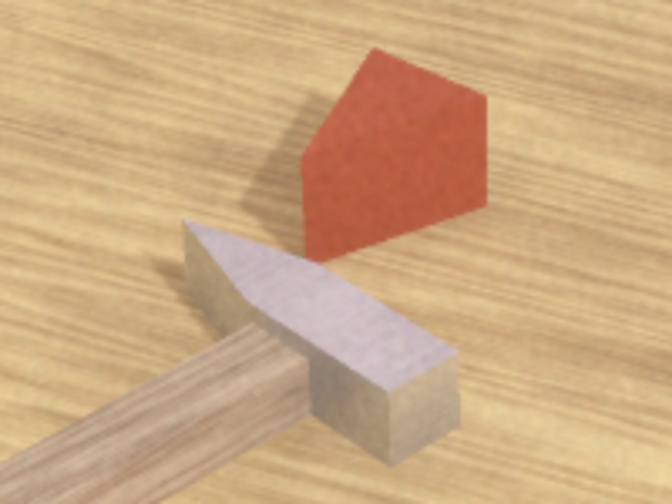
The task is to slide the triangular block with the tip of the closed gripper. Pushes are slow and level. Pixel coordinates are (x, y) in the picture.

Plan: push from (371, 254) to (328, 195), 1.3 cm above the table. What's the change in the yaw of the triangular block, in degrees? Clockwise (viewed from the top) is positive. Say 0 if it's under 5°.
31
